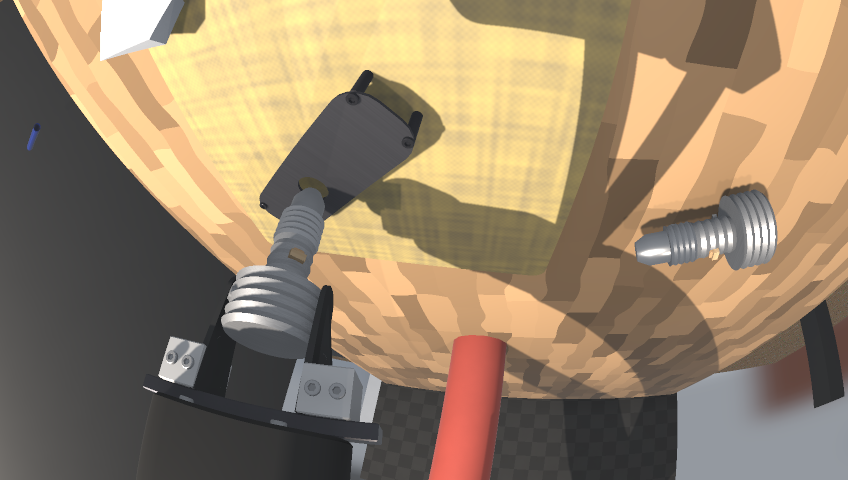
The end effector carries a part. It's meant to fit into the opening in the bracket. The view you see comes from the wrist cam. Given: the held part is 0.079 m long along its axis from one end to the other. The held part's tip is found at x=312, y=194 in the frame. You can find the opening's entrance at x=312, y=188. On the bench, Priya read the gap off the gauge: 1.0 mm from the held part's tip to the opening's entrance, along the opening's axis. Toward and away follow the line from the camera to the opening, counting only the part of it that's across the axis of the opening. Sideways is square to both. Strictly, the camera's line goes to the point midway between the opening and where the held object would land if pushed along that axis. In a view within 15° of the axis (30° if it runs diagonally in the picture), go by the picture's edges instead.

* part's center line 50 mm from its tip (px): x=284, y=278
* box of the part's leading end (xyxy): [302, 187, 321, 201]
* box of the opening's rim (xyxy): [297, 177, 328, 199]
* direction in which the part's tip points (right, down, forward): [0.03, -0.77, 0.64]
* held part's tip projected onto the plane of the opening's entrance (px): x=312, y=193
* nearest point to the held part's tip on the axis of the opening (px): x=312, y=190
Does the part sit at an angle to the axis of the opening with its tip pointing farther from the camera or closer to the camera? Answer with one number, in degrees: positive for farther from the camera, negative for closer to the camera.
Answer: 8.5
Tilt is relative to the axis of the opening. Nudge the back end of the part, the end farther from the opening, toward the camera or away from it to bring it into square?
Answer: Away from it
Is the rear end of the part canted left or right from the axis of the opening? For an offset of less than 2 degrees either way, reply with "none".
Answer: right
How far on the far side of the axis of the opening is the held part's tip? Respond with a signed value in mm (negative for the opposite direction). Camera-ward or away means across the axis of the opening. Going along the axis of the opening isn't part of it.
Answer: 3.6
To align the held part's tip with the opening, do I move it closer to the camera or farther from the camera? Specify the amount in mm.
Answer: closer, 3.6 mm
